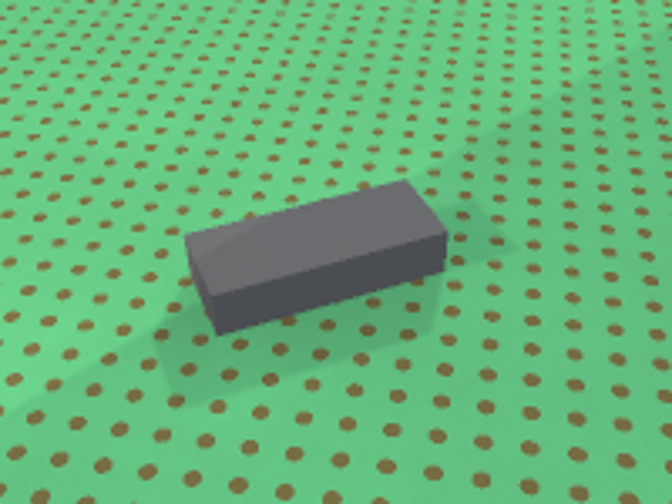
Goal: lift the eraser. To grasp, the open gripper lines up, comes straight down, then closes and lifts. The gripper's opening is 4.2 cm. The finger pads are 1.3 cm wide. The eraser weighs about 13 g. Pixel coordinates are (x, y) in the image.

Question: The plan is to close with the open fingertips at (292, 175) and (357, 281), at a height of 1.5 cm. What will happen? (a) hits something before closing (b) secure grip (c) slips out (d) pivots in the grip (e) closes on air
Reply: e
